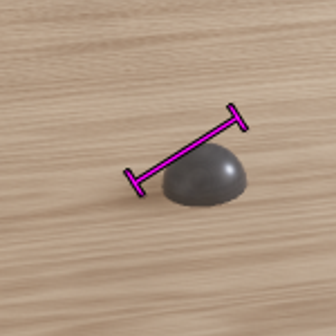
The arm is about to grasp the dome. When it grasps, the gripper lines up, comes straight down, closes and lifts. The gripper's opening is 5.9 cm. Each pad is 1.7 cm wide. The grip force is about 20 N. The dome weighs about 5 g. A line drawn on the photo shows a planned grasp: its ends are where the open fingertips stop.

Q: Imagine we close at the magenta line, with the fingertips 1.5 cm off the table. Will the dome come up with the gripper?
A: No.
